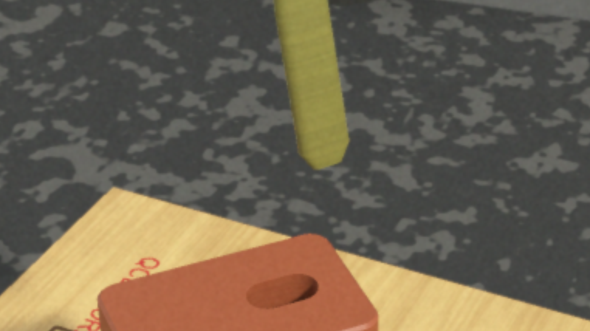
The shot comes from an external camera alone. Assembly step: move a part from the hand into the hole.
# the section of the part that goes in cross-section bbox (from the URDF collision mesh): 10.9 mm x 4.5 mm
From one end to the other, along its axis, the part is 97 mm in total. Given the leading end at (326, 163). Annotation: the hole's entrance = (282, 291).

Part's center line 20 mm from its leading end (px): (312, 76)
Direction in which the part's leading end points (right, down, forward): [0.09, 0.88, 0.46]
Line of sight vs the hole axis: 51°
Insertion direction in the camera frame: [-0.05, 0.83, 0.55]
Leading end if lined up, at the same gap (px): (278, 178)
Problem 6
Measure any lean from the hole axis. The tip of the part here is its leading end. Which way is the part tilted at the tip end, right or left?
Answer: Right
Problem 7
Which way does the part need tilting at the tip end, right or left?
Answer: Left
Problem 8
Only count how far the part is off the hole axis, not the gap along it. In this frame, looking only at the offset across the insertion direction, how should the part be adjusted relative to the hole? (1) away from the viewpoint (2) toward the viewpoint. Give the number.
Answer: 2
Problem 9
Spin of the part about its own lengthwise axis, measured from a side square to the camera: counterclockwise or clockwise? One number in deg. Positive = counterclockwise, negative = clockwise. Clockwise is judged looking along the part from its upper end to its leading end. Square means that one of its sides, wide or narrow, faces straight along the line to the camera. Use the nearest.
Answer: 19
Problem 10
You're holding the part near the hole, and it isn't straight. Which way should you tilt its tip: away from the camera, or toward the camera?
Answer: away
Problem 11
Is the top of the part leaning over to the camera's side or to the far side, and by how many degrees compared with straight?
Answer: To the far side, 7 degrees.
